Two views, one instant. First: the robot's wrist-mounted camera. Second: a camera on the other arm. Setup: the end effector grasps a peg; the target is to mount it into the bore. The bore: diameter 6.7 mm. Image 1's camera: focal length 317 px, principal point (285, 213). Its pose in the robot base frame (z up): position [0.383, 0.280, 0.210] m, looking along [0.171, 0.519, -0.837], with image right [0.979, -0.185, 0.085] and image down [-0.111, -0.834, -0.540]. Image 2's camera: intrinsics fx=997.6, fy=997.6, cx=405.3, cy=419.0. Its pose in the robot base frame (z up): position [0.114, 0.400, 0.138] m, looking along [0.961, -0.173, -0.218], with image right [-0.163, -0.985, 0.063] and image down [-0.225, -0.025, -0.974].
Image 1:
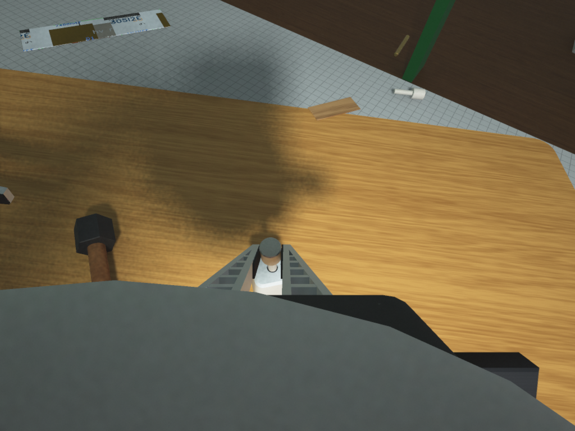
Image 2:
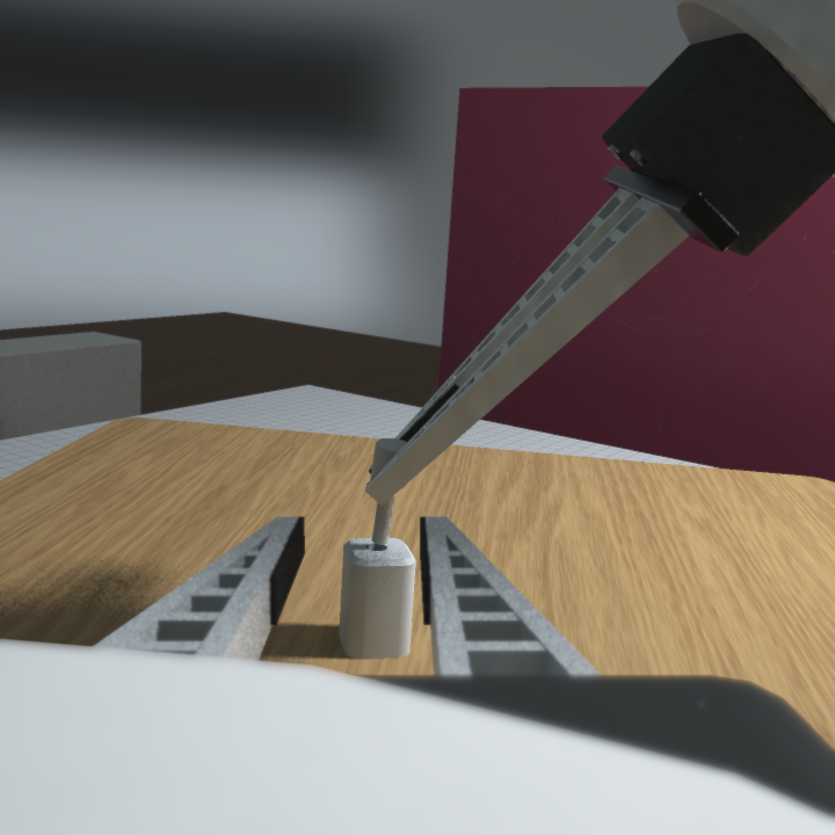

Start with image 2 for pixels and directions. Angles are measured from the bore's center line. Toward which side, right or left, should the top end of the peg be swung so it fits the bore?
left
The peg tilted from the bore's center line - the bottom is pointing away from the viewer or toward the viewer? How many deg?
5.0 degrees away
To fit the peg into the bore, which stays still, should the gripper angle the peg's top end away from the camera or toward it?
Angle the top end 5.0 degrees away from the camera.
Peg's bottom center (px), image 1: (272, 267)
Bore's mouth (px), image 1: (272, 267)
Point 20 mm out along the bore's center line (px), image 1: (274, 252)
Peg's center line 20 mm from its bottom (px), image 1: (271, 255)
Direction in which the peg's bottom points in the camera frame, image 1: [0.00, 0.47, 0.88]
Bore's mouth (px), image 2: (376, 547)
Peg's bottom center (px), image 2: (380, 541)
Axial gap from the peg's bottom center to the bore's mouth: 2.0 mm
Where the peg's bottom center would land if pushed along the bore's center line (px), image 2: (379, 547)
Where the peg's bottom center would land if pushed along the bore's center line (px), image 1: (272, 268)
